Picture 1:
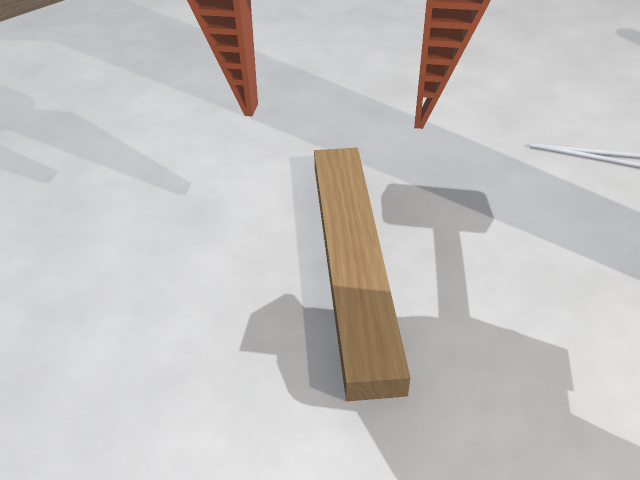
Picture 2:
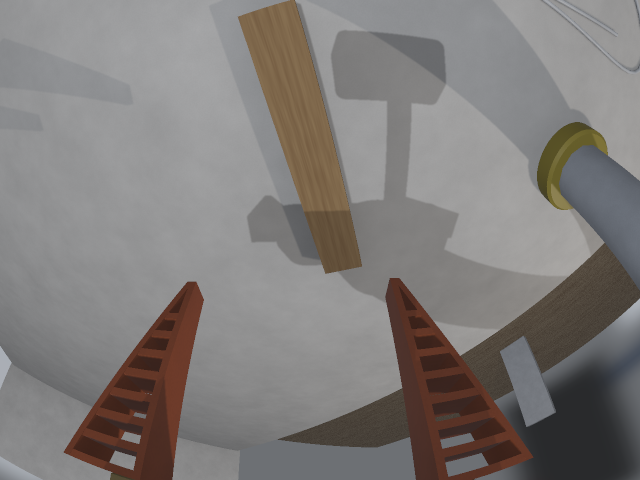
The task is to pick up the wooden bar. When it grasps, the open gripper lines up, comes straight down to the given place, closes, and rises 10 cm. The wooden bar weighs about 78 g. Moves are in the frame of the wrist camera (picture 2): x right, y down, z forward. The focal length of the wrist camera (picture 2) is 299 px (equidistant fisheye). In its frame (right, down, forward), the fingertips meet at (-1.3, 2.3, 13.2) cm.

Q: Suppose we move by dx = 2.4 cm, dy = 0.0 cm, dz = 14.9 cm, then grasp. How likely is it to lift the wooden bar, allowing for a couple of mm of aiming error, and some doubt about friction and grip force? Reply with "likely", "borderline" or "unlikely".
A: borderline

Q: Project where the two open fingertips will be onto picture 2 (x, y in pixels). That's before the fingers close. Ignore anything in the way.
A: (286, 265) and (377, 262)

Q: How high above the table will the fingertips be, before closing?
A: 0.7 cm
